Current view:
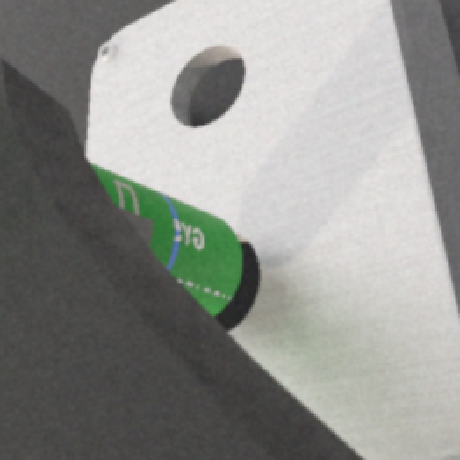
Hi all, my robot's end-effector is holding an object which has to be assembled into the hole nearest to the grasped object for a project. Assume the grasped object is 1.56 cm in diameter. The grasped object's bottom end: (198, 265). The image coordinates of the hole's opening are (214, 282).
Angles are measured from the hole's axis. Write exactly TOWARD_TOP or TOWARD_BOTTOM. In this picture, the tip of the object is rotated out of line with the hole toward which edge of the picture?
TOWARD_TOP
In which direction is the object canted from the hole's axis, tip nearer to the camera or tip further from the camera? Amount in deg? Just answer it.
Further, 3°
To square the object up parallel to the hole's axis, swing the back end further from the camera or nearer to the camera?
Further
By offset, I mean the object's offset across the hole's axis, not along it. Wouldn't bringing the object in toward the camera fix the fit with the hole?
No
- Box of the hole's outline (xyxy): [171, 229, 260, 337]
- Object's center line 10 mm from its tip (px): (153, 249)
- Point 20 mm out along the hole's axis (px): (127, 234)
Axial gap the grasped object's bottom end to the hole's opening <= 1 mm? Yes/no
No
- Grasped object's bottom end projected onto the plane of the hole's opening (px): (228, 282)
